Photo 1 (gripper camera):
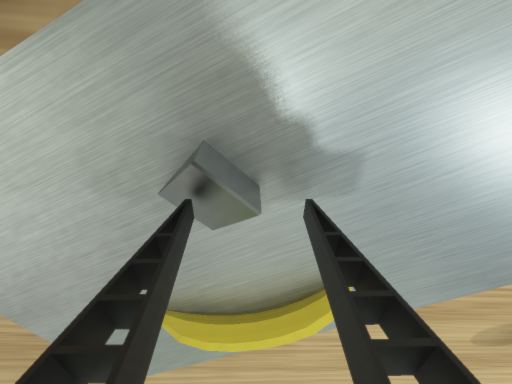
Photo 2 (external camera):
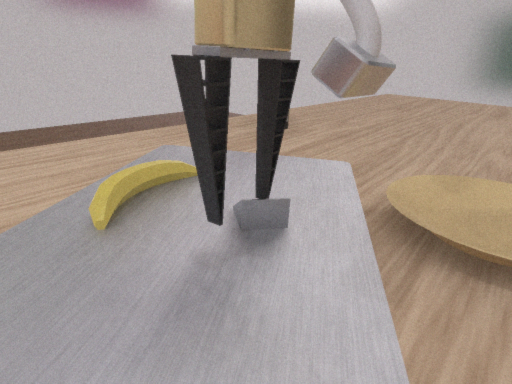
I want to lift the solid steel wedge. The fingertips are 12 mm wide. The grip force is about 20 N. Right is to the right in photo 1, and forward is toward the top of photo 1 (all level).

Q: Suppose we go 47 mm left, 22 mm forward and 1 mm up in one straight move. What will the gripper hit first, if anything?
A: The solid steel wedge
